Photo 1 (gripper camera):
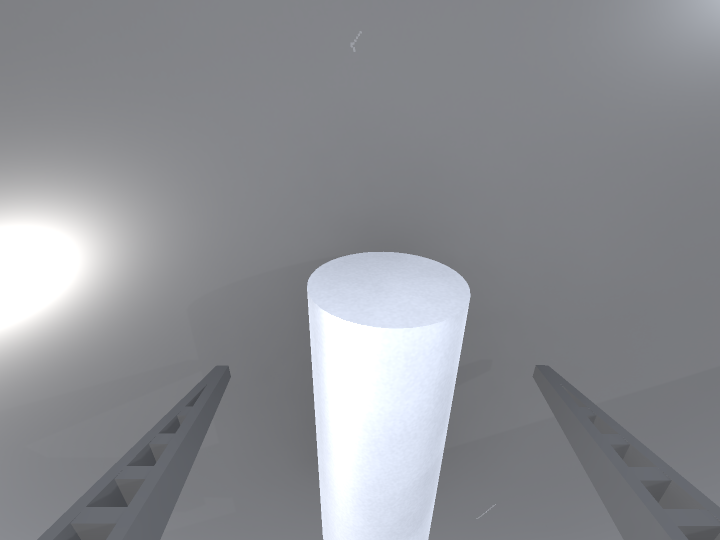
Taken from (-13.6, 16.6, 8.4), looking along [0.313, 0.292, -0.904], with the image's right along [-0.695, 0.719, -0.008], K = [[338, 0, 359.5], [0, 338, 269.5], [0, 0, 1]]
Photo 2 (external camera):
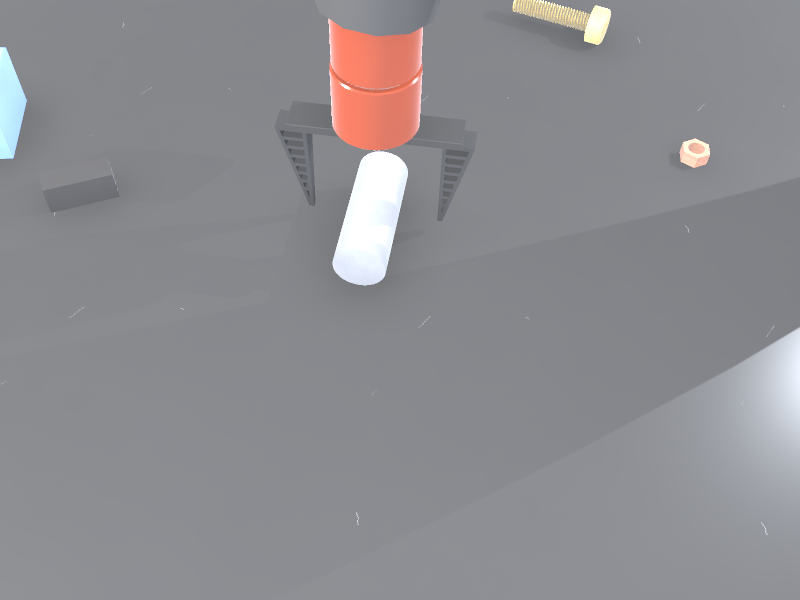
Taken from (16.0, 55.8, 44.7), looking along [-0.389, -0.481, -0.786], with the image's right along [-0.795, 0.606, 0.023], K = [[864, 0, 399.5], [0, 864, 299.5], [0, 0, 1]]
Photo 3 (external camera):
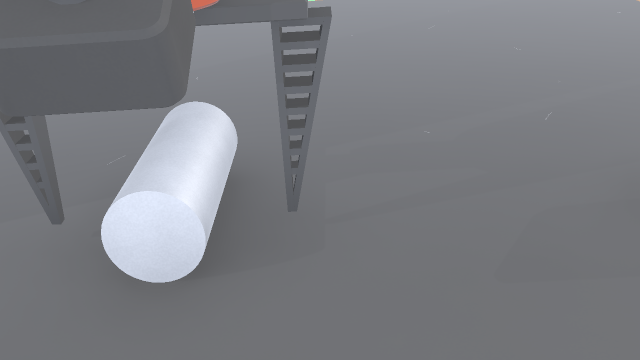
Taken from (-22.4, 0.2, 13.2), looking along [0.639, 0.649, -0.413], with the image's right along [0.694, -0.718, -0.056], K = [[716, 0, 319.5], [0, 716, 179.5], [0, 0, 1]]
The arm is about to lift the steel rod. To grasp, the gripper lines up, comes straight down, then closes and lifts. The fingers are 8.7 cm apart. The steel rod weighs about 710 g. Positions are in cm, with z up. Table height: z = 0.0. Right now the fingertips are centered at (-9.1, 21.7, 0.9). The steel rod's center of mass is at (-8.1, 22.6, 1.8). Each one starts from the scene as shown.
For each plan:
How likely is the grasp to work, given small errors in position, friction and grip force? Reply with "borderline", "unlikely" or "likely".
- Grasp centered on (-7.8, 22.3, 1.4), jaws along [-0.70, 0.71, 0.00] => likely
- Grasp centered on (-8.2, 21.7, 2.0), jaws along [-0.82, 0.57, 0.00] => borderline
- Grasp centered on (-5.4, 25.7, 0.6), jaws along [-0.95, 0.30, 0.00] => unlikely
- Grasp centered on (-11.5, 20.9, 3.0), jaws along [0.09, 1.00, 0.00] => unlikely
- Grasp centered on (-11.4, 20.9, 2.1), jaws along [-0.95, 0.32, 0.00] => unlikely
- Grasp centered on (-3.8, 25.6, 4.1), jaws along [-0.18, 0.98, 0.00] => unlikely
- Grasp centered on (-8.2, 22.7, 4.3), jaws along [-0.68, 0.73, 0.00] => unlikely
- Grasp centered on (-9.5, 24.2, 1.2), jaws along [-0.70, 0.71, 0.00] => likely
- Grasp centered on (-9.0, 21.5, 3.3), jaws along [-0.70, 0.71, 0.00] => unlikely
